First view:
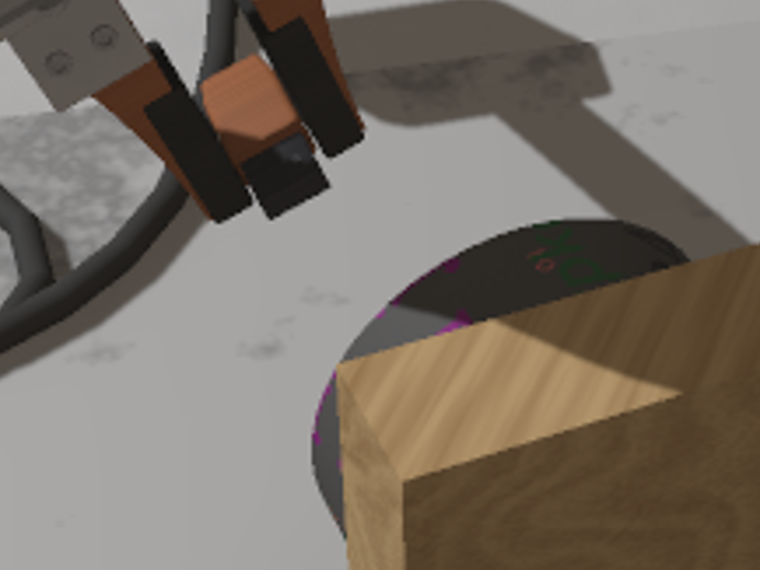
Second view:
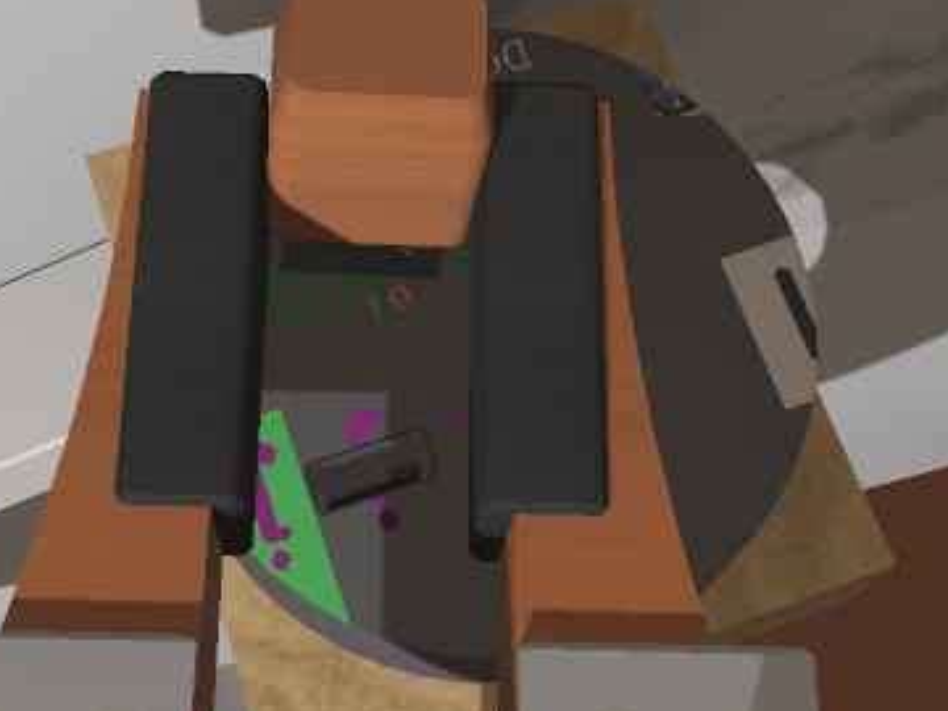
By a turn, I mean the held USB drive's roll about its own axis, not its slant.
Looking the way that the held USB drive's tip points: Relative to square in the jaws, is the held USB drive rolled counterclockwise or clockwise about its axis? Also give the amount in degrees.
0°
